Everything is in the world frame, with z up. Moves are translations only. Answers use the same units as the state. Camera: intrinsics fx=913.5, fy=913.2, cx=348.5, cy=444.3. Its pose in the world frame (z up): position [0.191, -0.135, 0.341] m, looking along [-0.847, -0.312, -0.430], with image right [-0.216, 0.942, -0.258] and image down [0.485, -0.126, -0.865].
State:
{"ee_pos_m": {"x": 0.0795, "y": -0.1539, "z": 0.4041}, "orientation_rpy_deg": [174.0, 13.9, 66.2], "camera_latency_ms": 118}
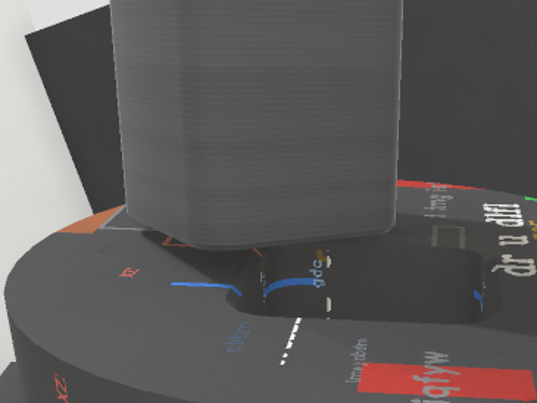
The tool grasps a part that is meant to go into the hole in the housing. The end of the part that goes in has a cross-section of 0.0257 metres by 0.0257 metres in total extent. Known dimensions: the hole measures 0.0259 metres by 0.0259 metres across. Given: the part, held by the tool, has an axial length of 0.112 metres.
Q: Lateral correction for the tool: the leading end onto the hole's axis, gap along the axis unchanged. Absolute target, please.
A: {"x": 0.0885, "y": -0.1392, "z": 0.3999}
